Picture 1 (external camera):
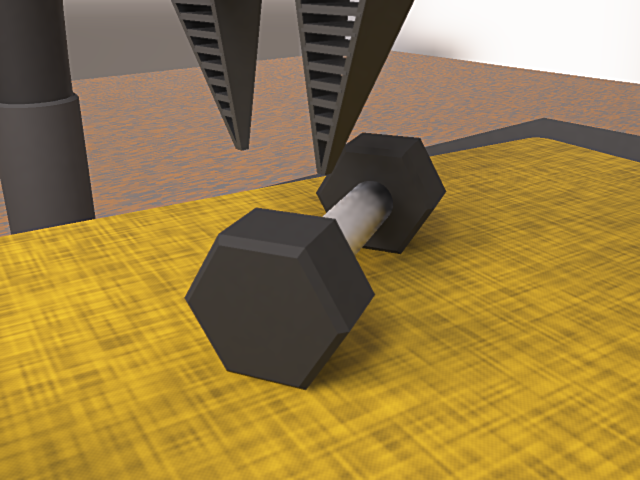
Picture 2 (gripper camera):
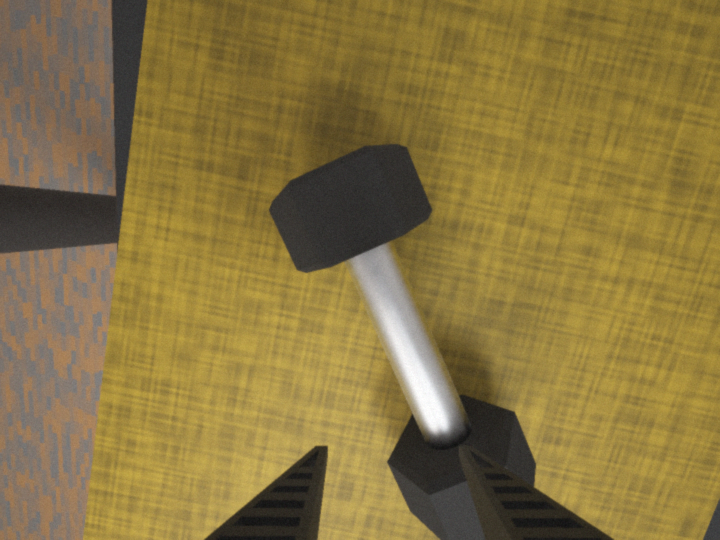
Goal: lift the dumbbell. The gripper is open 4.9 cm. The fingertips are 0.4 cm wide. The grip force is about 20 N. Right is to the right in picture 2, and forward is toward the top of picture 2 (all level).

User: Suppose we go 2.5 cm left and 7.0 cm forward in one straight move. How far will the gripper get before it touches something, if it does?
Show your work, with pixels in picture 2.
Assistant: Path of the gripper's tip: (393, 450) to (324, 265)
Height above the table: 6.9 cm to 6.9 cm
Nothing is in the way.
Answer: All the way
